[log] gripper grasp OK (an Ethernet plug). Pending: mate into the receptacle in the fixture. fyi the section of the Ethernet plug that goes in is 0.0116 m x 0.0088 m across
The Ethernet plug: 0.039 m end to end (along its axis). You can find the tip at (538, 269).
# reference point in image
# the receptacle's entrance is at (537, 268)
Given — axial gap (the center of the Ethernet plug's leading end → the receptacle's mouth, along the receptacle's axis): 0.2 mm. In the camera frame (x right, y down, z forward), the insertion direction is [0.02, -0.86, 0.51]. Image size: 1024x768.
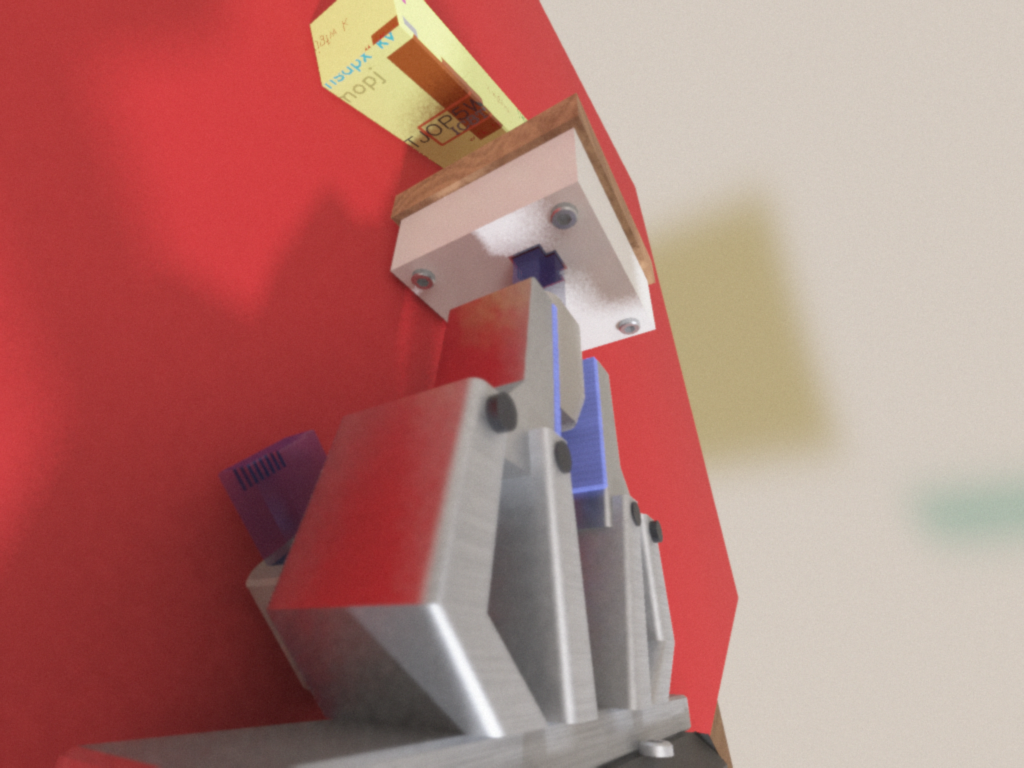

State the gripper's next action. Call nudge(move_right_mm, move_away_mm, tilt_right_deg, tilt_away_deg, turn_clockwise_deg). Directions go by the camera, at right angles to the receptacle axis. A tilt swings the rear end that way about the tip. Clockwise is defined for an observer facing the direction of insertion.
nudge(-0.2, 0.0, 0, 0, 0)
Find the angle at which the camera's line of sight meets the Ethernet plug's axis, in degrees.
45 degrees
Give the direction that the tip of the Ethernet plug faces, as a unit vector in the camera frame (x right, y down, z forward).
[0.02, -0.86, 0.52]
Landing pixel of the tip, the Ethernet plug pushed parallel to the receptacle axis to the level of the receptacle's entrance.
(538, 268)
